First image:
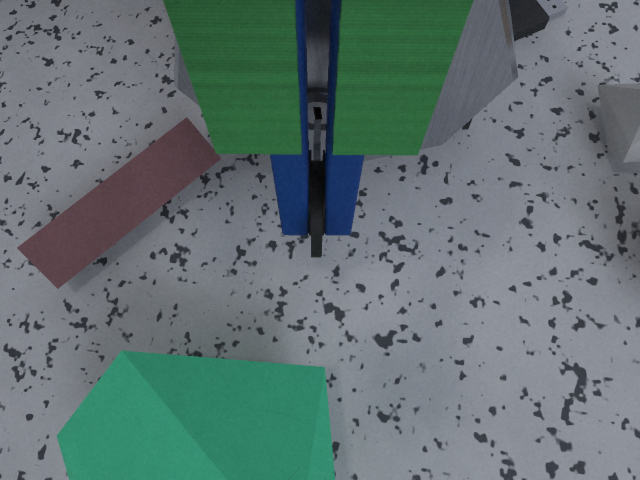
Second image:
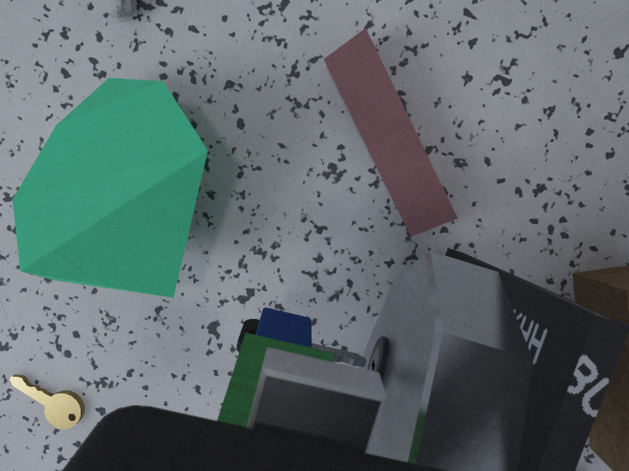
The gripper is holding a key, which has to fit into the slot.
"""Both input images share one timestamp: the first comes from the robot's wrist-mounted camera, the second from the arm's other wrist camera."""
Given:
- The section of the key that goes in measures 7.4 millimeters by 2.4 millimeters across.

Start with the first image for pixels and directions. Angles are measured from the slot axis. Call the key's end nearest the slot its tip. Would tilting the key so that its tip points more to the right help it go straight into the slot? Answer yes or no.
yes

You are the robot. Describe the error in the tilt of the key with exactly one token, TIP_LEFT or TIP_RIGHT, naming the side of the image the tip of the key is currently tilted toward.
TIP_LEFT

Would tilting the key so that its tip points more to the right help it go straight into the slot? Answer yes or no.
yes

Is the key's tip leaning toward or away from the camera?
It's leaning away from the camera.

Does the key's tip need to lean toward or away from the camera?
It needs to lean toward the camera.

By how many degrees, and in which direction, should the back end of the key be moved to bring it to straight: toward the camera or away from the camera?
5°, away from the camera
